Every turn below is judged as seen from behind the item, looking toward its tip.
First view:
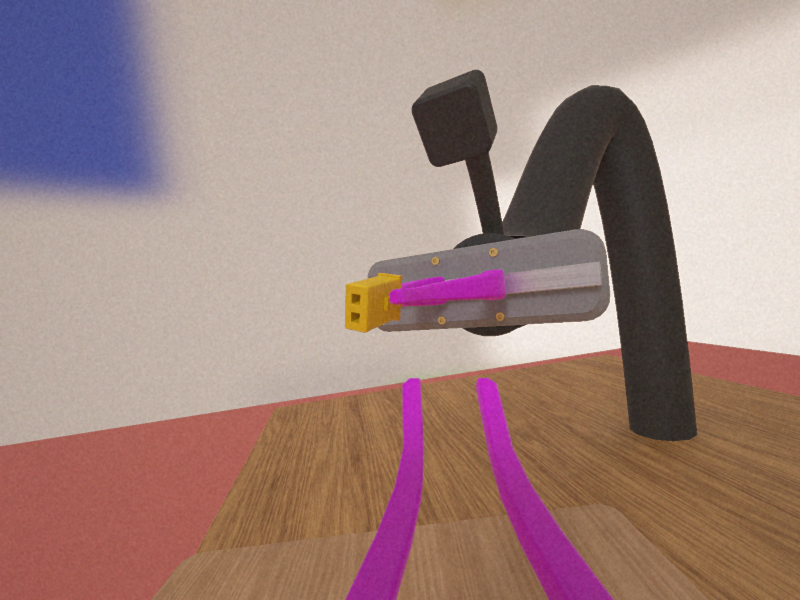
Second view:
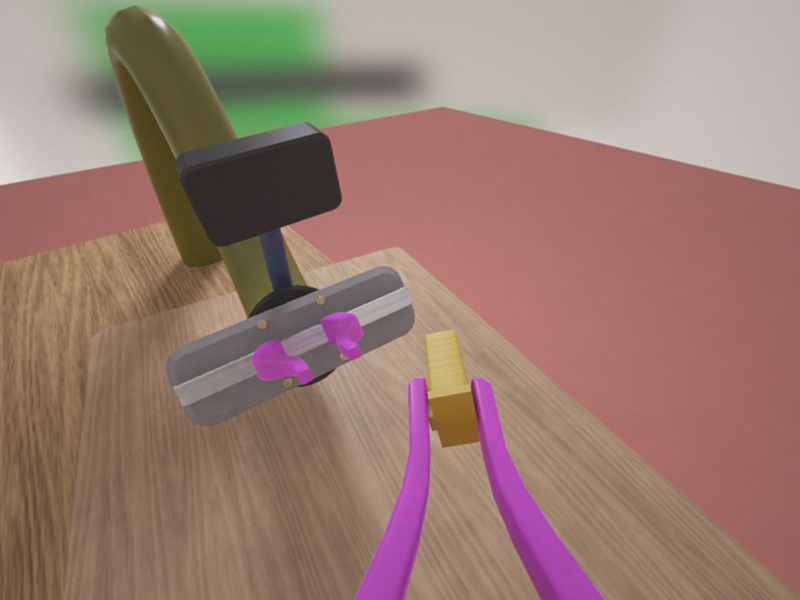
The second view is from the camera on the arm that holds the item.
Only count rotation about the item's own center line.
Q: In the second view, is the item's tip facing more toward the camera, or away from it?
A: away

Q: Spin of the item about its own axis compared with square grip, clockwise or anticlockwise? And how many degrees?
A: anticlockwise, 14°

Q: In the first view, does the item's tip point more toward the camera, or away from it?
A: toward
